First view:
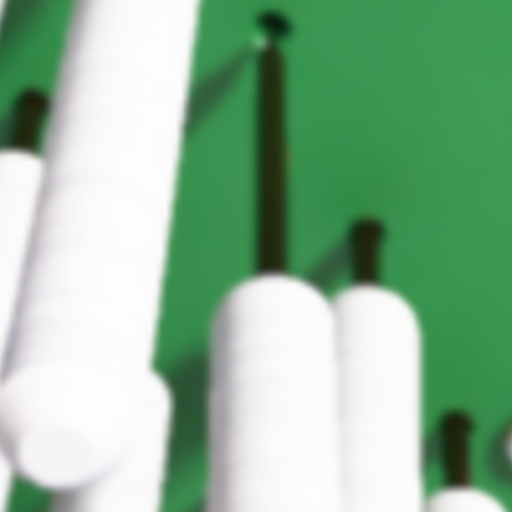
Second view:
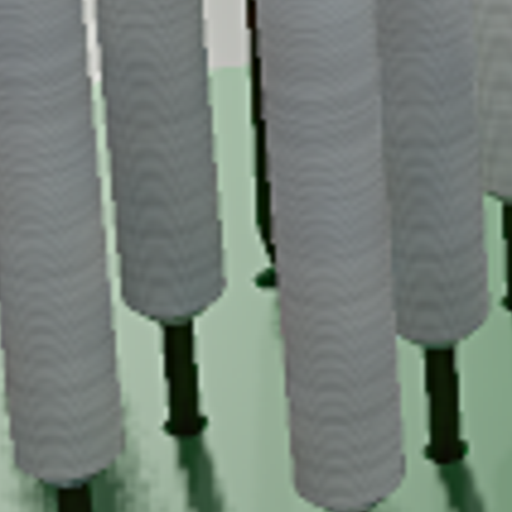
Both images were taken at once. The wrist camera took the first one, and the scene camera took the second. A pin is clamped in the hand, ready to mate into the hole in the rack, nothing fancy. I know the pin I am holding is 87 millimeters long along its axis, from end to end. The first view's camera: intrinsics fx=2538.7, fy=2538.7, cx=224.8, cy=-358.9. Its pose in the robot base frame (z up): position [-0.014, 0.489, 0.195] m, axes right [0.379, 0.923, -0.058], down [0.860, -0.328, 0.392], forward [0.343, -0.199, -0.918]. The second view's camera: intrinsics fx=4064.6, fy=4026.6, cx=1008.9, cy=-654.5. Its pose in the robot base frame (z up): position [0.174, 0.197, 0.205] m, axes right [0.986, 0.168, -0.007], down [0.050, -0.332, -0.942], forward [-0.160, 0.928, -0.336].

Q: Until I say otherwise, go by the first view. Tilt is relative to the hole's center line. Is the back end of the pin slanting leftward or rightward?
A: It slants rightward.
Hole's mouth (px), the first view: [271, 29]
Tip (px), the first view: [270, 36]
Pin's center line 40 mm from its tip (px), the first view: [273, 405]
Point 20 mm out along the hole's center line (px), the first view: [258, 193]
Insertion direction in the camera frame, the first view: [0.06, -0.39, 0.92]
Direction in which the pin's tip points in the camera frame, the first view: [0.01, -0.39, 0.92]
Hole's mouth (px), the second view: [276, 278]
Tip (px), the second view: [274, 266]
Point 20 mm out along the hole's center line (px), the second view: [257, 44]
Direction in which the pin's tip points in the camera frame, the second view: [-0.01, 0.96, 0.30]
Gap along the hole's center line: 1.0 mm
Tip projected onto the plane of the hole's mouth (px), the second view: [275, 278]
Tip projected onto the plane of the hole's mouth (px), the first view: [271, 28]
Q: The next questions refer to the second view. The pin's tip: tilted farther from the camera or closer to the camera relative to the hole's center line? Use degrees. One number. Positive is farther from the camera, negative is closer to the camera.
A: -2
